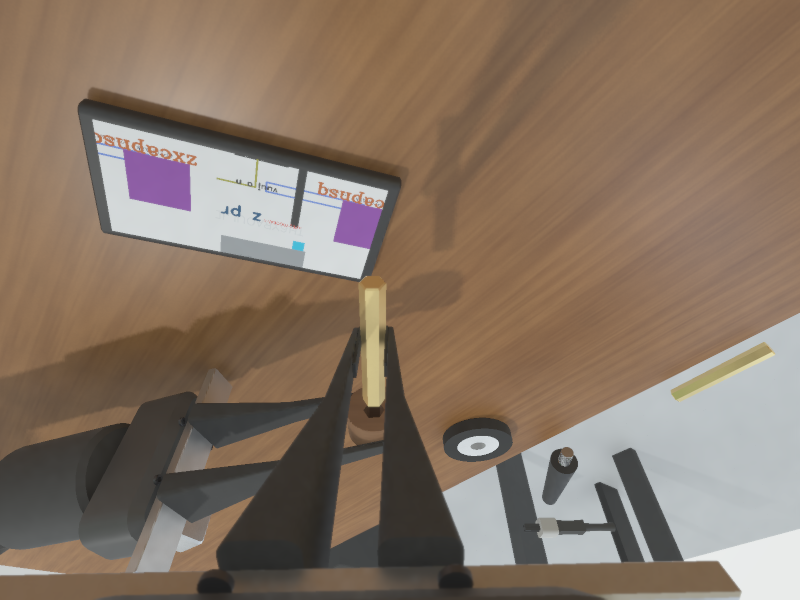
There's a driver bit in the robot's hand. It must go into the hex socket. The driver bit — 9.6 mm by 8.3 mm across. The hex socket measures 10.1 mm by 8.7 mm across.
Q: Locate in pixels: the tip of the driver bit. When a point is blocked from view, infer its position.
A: [373, 399]
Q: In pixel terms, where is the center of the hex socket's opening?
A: [374, 409]
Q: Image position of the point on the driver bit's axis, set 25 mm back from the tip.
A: [373, 360]
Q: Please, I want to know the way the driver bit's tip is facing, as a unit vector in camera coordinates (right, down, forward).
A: [-0.02, 0.77, 0.64]
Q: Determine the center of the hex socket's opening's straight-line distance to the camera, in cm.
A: 21.8 cm
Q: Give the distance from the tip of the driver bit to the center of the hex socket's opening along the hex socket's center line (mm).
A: 16.7
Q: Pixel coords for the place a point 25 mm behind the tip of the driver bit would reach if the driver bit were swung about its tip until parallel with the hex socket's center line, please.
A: [371, 360]
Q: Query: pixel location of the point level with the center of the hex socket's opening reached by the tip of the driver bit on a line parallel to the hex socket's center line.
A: [375, 422]
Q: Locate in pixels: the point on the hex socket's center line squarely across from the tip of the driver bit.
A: [372, 387]
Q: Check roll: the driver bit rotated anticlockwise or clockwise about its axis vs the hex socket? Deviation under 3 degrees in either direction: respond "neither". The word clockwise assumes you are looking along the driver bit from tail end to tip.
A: neither
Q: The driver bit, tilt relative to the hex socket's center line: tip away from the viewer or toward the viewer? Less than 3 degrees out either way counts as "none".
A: none
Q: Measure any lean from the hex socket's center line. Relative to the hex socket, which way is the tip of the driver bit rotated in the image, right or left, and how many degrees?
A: Left, 2 degrees
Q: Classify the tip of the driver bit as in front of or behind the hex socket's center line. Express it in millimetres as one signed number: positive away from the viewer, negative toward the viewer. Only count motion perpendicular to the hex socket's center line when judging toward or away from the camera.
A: -7.1
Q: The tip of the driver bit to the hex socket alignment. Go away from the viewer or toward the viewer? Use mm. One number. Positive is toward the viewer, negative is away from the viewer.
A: -7.1
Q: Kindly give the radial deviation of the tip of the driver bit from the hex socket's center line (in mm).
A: 7.1
